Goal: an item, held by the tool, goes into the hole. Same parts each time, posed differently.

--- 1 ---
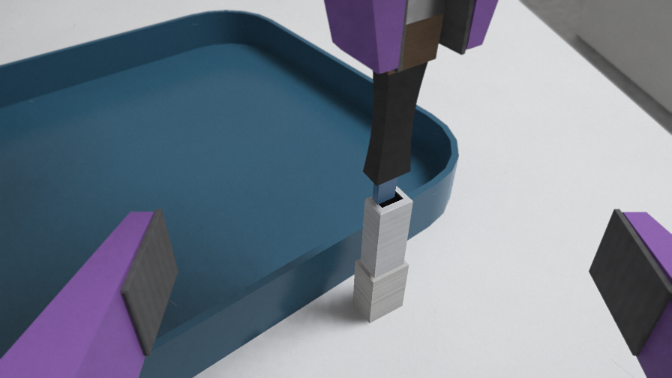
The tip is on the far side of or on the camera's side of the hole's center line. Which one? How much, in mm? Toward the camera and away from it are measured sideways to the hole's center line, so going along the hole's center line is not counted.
camera's side, 1 mm
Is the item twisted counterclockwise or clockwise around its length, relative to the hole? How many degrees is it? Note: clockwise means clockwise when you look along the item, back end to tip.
0 deg
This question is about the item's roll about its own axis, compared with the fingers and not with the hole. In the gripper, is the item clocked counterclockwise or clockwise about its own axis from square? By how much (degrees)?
0 deg

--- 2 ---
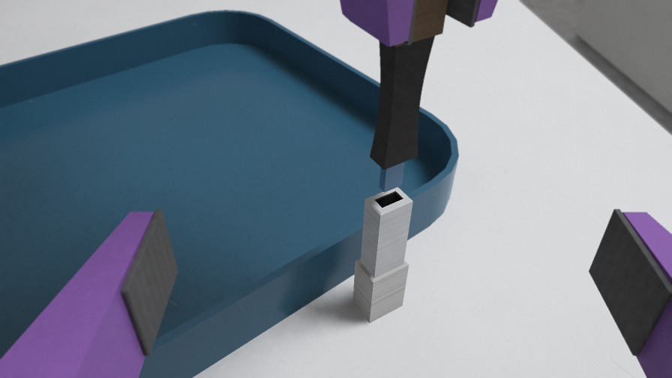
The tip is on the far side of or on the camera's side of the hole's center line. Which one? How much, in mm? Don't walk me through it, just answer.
0 mm
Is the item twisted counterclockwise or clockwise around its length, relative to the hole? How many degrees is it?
0 deg

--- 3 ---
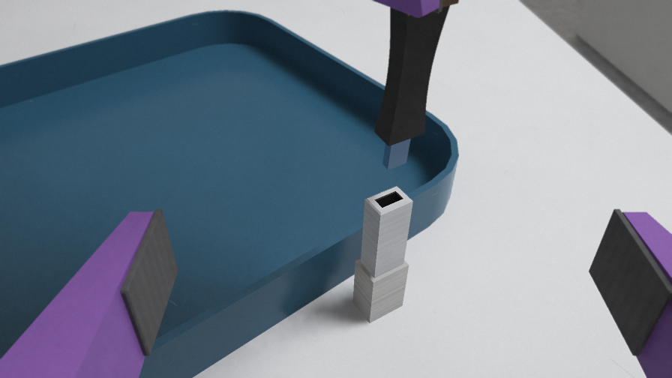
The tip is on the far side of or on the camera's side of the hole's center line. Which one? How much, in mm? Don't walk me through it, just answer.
0 mm
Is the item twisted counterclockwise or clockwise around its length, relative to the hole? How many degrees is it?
clockwise, 1 deg

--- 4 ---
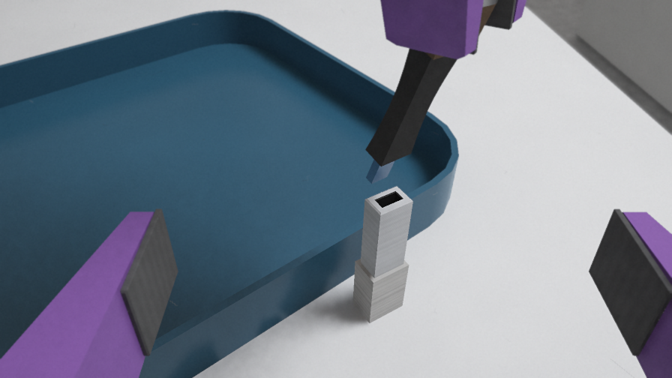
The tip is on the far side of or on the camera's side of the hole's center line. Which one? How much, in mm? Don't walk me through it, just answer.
far side, 1 mm
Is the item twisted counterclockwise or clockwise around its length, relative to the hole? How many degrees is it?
counterclockwise, 7 deg

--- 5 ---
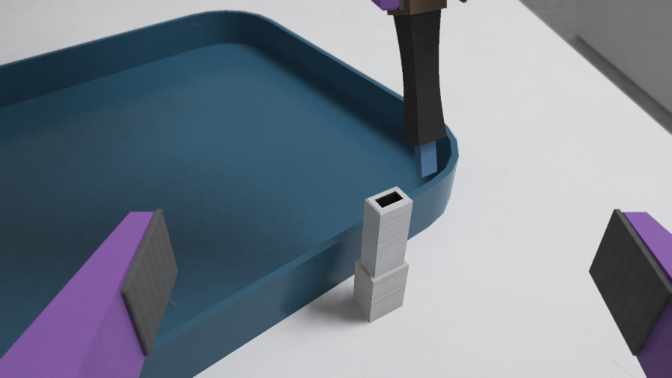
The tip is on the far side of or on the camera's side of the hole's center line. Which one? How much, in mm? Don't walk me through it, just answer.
far side, 9 mm
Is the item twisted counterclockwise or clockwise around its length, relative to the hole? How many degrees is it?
counterclockwise, 5 deg

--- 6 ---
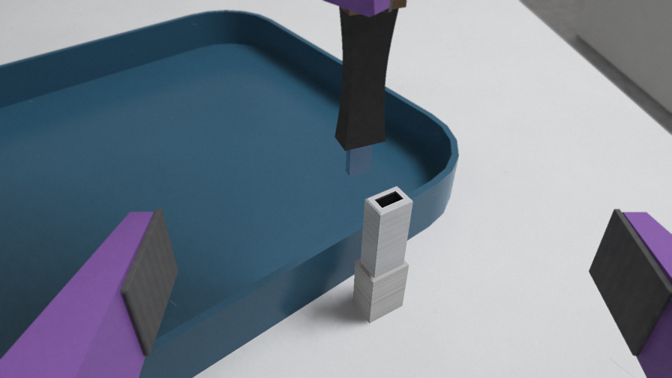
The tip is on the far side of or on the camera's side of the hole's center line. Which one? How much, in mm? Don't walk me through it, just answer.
camera's side, 3 mm
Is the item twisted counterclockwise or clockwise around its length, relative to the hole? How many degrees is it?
clockwise, 9 deg

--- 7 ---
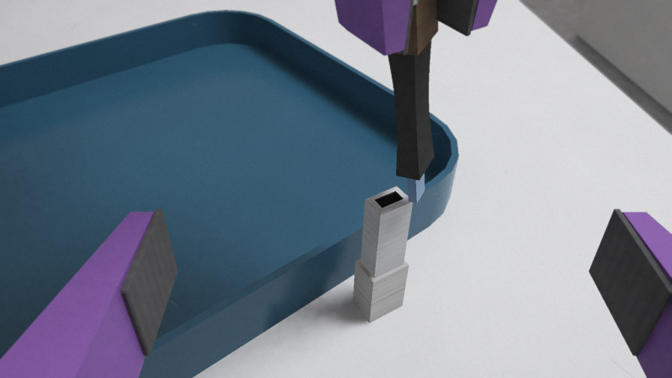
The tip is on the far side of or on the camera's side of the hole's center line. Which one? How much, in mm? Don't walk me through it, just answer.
camera's side, 1 mm
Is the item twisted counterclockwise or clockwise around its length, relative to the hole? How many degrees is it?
counterclockwise, 30 deg

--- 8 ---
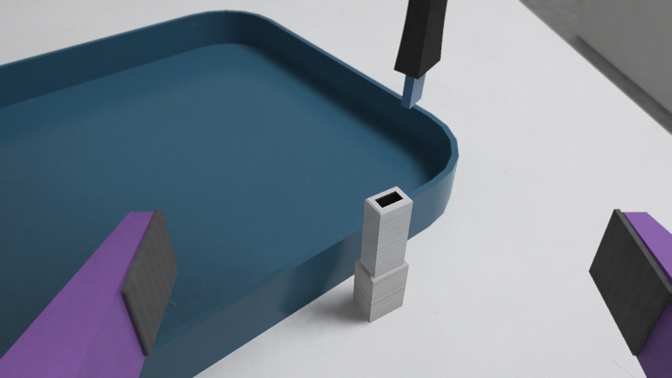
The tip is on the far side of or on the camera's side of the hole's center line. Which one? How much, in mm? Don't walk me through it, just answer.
far side, 2 mm
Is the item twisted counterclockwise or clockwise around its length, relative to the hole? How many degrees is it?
counterclockwise, 23 deg
